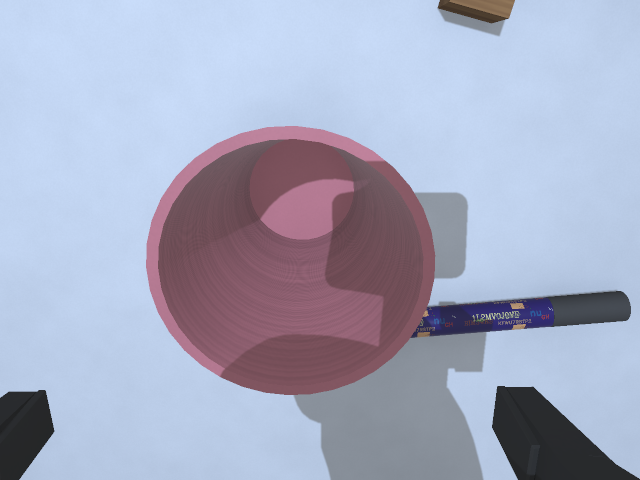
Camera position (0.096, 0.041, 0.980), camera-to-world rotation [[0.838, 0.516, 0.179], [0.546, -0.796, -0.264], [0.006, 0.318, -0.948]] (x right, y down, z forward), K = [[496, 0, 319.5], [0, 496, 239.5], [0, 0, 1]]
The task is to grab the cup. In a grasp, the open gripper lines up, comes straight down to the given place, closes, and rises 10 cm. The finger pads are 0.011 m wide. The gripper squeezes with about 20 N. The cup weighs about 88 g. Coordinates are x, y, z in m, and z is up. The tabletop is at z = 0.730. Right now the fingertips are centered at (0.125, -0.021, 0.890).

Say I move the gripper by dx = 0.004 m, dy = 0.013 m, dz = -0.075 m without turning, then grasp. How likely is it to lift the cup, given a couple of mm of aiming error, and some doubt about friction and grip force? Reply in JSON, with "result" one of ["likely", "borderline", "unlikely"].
{"result": "unlikely"}

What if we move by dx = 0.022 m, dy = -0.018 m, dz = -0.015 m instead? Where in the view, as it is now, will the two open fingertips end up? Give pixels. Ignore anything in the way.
(131, 459) and (495, 455)

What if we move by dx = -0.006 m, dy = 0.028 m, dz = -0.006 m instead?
(92, 283) and (548, 279)

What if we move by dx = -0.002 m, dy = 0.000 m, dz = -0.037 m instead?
(111, 324) and (445, 321)

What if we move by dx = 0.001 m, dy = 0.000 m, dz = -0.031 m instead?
(113, 339) and (459, 336)
